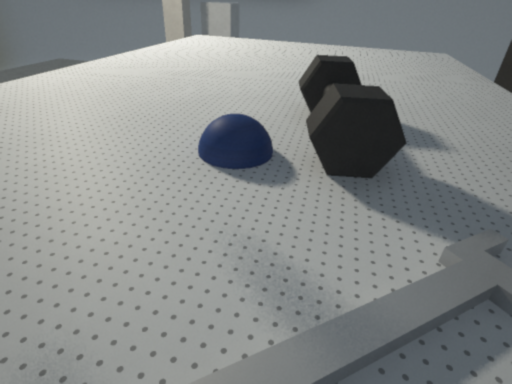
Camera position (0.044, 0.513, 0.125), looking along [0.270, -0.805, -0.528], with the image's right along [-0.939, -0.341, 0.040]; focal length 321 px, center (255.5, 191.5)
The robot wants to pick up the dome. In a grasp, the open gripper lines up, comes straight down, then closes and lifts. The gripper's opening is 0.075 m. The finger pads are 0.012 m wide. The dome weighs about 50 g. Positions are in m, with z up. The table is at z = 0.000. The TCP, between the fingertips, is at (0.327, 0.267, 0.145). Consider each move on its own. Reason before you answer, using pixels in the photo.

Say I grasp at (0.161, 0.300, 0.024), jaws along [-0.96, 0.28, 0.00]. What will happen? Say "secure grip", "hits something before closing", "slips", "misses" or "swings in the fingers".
Open fingertips: (172, 127) and (241, 151)
Their height above the table: 0.024 m
Way in: clear.
Between the pads: nothing. They close 0.008 m to the side of it.
Answer: misses

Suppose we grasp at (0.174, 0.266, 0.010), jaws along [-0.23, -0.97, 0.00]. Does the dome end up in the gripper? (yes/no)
Open fingertips: (179, 151) and (233, 126)
Their height above the table: 0.010 m
Way in: clear.
The fingers overlap it by 0.019 m from their tips.
They meet a corner or a slope.
That's too steep for friction to hold.
Answer: no
